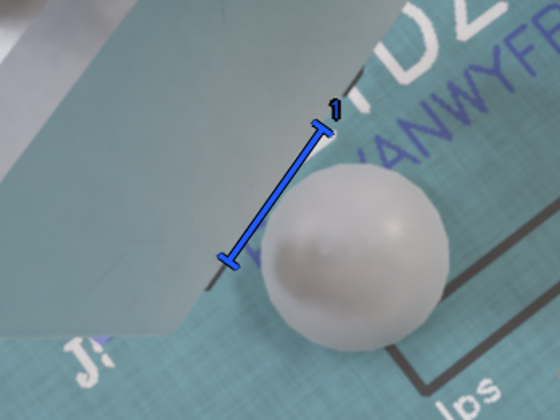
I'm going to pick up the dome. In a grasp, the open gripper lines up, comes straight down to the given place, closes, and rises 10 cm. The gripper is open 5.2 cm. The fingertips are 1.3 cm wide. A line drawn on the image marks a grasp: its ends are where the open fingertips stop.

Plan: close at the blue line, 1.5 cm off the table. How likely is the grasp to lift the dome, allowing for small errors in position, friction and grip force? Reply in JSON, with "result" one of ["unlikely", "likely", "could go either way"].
{"result": "unlikely"}
